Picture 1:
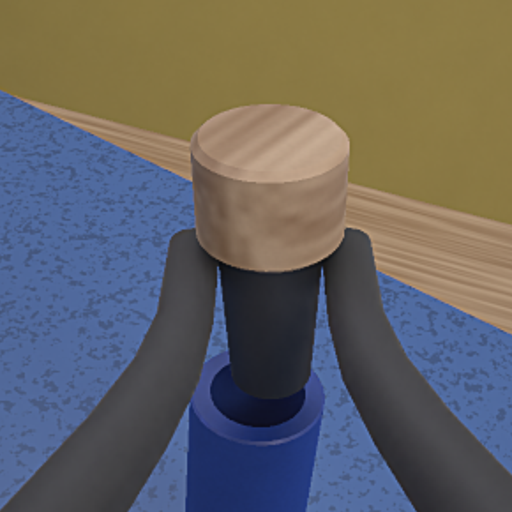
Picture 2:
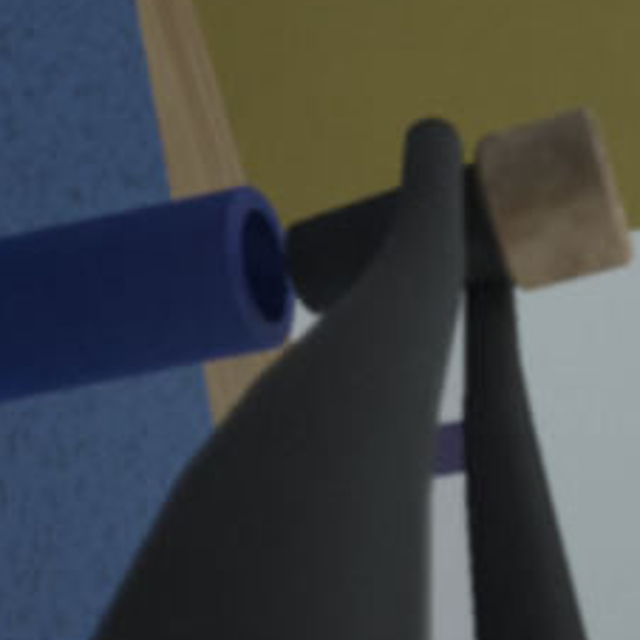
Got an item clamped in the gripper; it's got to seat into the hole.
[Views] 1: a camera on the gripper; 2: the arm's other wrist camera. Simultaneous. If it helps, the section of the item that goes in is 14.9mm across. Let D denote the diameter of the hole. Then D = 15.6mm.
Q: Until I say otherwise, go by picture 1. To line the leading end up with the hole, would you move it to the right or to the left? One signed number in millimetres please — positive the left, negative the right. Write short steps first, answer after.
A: Leading end at (271, 369), hole at (258, 390)
Gap along the axis ≈ 5.0 mm
Pushed straight in, it lands at (268, 392)
Its miss has a component of 10.5 px to the right
Scale that way ≈ 6.13 px/mm
Offset = 10.5 / 6.13 = 1.7 mm
Answer: 1.7
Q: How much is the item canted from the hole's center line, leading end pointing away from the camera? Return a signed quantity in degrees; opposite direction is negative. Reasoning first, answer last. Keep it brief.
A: If it were straight, the item would be seen about 46° from end-on
It's seen about 46° from end-on
Its back end leans 46 - 46 = 0°
Answer: 0
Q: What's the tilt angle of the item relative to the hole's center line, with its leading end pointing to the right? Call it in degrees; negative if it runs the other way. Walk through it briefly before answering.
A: Leading end at (271, 369)
30 mm back along its center line: (270, 212)
If it were straight, that would be at (289, 211)
The difference has a component of 18.7 px to the left
At about 7.21 px/mm, that's 18.7 / 7.21 = 2.6 mm
Its back end leans asin(2.6 / 30) = 5° that way, so its leading end points to the right
Answer: 5
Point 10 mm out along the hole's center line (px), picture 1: (262, 345)
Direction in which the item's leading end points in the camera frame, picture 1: [-0.02, 0.83, 0.56]
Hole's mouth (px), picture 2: (265, 265)
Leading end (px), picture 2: (306, 268)
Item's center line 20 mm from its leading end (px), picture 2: (449, 229)
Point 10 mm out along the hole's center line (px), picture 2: (338, 251)
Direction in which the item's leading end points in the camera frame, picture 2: [-0.95, 0.27, 0.14]
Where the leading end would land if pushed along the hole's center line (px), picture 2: (270, 276)
